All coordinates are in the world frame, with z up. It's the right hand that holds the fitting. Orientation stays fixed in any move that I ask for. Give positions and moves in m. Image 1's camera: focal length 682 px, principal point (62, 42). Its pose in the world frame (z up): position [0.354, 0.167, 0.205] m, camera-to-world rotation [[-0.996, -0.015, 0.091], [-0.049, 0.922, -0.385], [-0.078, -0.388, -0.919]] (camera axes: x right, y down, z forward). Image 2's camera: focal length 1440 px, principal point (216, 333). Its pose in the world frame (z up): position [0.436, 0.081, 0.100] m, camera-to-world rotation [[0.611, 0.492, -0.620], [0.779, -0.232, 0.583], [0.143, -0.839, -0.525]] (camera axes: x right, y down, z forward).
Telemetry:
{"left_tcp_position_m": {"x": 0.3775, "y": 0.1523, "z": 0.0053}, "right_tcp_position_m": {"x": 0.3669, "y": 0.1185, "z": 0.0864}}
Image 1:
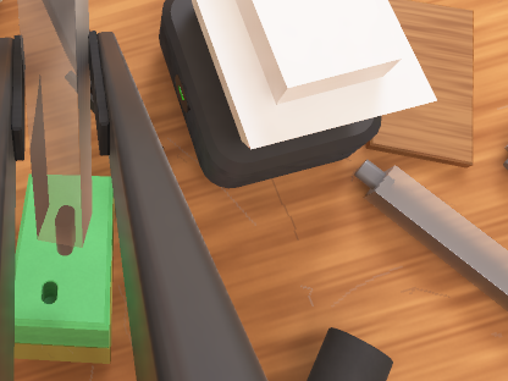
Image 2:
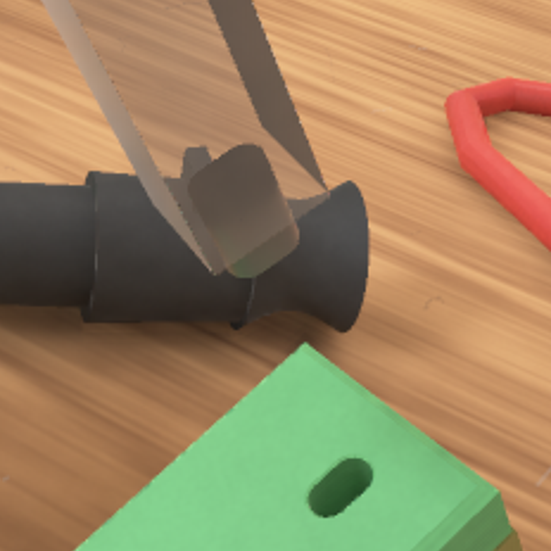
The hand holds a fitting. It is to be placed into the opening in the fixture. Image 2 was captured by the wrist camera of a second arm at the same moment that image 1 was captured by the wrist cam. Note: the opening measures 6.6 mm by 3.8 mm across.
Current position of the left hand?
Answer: {"x": 0.3775, "y": 0.1523, "z": 0.0053}

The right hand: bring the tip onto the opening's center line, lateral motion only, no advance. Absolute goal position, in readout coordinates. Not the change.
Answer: {"x": 0.3723, "y": 0.1145, "z": 0.0839}

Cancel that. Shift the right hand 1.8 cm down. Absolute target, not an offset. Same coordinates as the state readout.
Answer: {"x": 0.3669, "y": 0.1185, "z": 0.0684}
